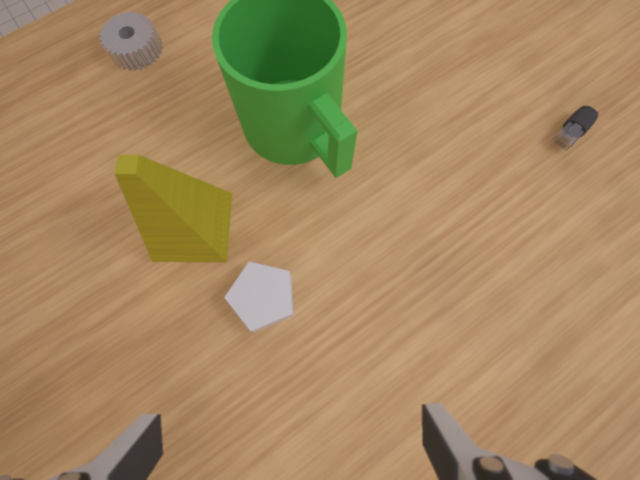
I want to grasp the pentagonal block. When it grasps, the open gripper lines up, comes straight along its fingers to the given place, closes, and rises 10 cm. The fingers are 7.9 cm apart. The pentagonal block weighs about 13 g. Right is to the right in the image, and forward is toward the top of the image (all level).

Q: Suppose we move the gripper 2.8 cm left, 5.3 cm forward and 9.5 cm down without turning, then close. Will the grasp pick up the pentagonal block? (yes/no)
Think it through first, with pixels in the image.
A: Open fingertips: [193, 298] and [325, 293]
Their height above the table: 0.8 cm
Way in: clear.
The fingers overlap it by 0.8 cm from their tips.
Width at the pads: 3.8 cm
Once gripped, the pads press on it head-on.
Weight: about 13 g
Center of mass: [262, 296]
The pads can hold that.
Answer: yes
